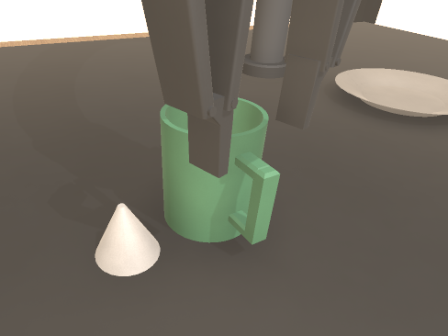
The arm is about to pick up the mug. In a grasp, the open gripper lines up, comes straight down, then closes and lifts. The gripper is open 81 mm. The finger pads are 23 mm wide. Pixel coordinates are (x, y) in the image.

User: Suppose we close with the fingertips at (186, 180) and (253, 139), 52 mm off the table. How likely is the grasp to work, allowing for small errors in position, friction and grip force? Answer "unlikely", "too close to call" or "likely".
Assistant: too close to call
